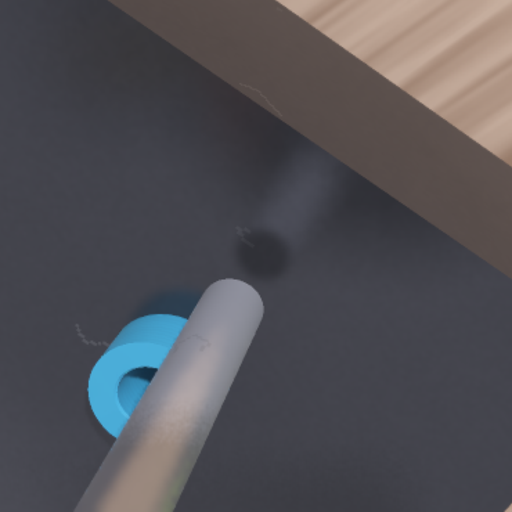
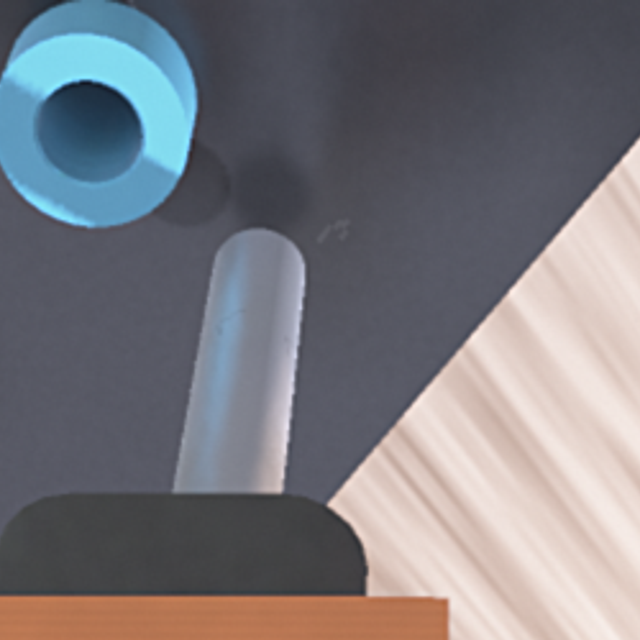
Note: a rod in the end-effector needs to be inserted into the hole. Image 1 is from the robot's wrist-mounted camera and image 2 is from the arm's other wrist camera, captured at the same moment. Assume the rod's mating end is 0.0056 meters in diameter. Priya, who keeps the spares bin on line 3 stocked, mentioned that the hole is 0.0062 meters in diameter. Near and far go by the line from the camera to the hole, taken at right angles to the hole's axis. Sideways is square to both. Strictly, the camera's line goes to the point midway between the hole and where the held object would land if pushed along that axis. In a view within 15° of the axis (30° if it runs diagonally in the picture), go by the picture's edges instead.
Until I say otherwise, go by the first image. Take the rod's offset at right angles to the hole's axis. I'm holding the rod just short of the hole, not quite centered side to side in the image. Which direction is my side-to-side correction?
Leftward.
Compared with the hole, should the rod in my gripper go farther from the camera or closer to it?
It should go farther from the camera.
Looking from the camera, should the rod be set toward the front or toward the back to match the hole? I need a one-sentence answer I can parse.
It should be set toward the back.
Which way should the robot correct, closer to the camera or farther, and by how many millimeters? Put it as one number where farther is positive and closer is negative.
+13 mm
